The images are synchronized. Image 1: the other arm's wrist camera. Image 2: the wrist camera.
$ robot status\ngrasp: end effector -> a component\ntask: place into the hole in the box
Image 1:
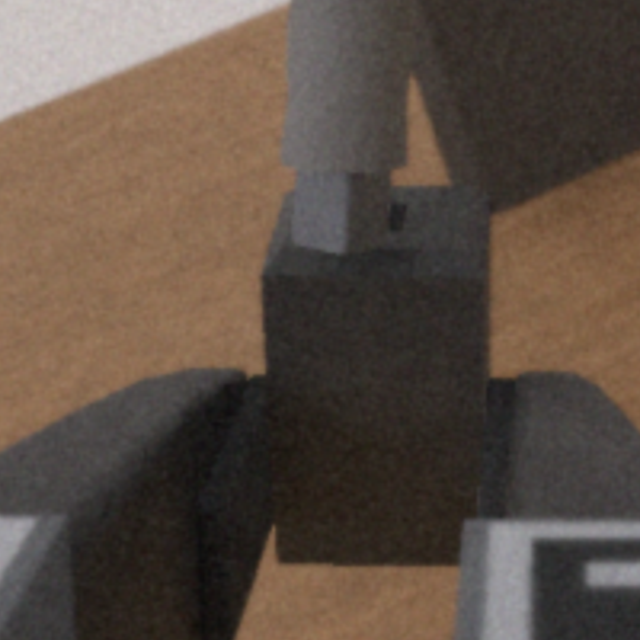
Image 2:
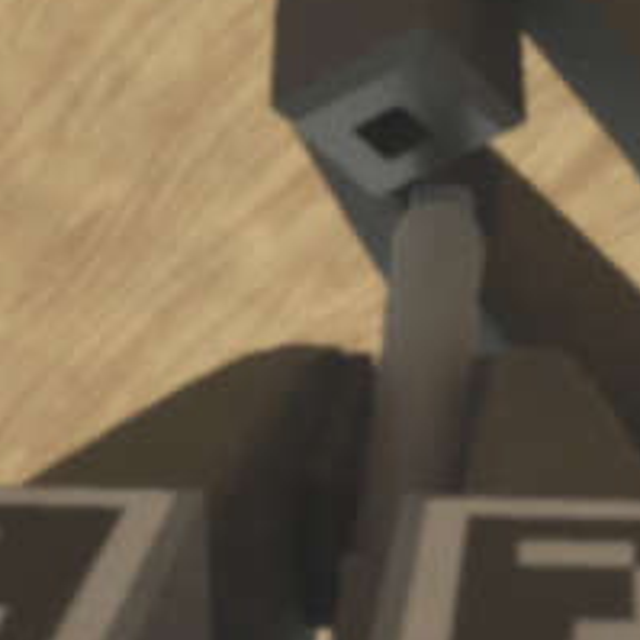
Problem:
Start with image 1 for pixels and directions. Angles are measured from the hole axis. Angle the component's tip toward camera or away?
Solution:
away
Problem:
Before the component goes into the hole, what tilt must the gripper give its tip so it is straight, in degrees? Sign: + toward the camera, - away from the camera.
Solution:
-13.0°
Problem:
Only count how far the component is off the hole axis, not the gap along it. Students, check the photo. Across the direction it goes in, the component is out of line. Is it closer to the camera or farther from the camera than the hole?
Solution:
Closer
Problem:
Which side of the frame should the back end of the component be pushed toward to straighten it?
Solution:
Left
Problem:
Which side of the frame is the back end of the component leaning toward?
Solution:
Right
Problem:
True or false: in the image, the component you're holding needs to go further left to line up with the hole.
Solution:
False
